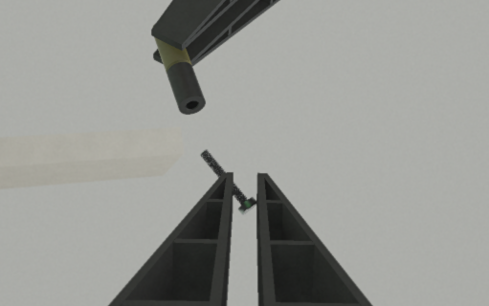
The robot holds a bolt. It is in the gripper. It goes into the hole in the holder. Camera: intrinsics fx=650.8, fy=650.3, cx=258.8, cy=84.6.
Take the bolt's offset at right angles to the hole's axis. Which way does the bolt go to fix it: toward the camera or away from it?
Toward the camera, 1.6 mm.
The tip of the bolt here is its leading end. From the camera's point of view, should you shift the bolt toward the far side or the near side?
The near side
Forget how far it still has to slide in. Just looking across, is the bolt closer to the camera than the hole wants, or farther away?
farther away
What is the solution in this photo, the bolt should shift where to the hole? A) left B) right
B
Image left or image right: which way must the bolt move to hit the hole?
Image right
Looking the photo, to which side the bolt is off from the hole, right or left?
Left
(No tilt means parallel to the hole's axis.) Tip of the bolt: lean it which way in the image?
Right
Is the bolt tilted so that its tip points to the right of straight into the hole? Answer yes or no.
no
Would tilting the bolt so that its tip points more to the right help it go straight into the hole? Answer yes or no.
yes
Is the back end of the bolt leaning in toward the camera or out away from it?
away
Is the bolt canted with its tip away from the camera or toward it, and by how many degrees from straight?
Tip toward the camera, 20°
